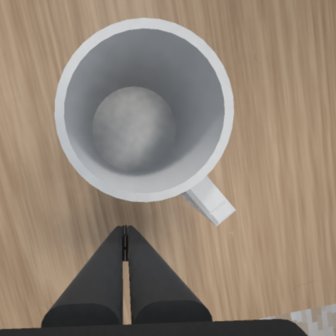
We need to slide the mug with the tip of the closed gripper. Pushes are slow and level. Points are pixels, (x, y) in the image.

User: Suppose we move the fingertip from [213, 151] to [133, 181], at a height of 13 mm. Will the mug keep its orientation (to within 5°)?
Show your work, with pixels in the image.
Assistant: In the image, it goes mostly left.
The center of mass is at [143, 134].
The push's line passes below the center of mass.
Pushing left, below the center of mass, turns it clockwise.
Answer: No.
